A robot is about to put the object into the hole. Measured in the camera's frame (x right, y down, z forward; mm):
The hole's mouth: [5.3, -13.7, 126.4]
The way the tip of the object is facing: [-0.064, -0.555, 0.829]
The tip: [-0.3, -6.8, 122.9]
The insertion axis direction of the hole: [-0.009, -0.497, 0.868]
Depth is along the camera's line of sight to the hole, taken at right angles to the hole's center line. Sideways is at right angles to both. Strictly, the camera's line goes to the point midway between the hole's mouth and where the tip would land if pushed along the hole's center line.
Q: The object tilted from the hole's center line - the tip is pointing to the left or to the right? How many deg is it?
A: Left, 3°
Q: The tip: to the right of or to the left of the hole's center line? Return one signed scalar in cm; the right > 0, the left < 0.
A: -0.6
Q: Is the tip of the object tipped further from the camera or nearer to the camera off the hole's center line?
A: Nearer
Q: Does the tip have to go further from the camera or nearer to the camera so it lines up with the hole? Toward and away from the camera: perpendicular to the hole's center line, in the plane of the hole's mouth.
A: Nearer
